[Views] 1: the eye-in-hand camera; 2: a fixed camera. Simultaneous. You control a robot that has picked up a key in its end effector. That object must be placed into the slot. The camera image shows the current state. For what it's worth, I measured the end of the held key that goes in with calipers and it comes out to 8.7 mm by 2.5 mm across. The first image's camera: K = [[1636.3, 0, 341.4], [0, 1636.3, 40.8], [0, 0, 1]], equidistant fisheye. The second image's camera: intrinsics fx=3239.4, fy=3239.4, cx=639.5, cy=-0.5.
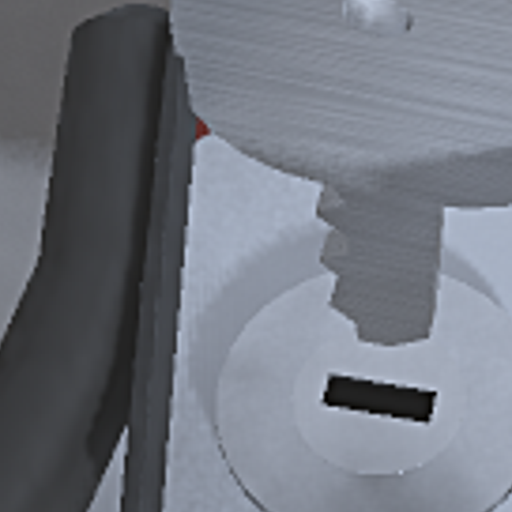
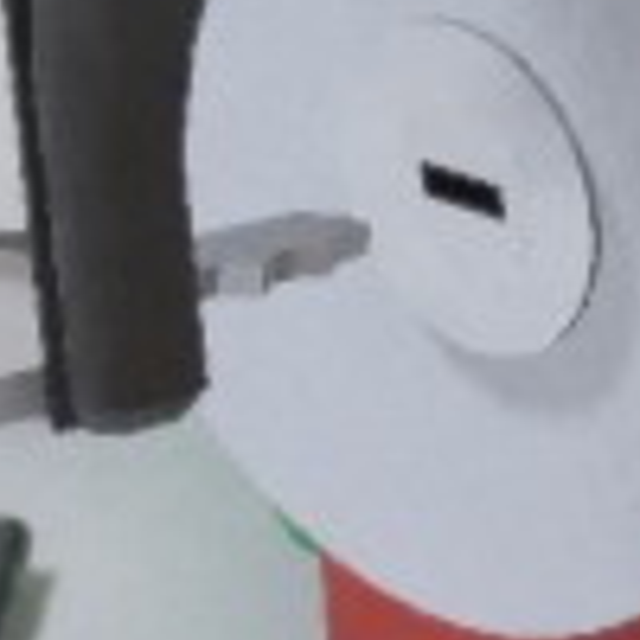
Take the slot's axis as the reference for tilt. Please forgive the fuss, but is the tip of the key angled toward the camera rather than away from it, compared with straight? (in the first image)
No

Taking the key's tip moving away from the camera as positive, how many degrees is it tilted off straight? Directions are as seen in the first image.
8°

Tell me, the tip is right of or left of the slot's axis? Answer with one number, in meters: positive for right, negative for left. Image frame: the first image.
0.0002

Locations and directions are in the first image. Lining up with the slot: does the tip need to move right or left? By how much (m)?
Left, 0.0002 m

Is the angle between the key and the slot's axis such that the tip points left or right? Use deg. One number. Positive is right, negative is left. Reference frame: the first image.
-2

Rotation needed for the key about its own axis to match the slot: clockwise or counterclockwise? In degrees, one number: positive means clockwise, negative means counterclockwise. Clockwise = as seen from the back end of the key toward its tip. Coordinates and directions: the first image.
0

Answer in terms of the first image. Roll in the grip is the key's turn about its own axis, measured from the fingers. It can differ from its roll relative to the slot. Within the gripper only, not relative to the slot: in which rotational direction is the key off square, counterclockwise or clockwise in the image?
Clockwise

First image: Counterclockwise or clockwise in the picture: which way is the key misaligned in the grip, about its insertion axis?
clockwise
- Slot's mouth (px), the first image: [379, 398]
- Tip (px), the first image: [377, 329]
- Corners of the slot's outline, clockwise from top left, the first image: [330, 373], [437, 392], [429, 424], [321, 404]
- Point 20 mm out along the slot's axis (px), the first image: [370, 262]
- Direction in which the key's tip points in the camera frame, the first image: [0.01, 0.58, 0.82]
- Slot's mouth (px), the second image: [462, 190]
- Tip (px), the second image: [358, 234]
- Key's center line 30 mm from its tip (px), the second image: [26, 316]
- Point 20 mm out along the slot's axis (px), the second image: [272, 275]
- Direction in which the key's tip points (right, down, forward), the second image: [0.72, -0.14, 0.68]
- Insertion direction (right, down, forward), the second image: [0.67, -0.28, 0.69]
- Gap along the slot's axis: 0.0110 m
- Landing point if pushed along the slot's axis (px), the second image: [460, 189]
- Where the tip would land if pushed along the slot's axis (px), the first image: [381, 399]
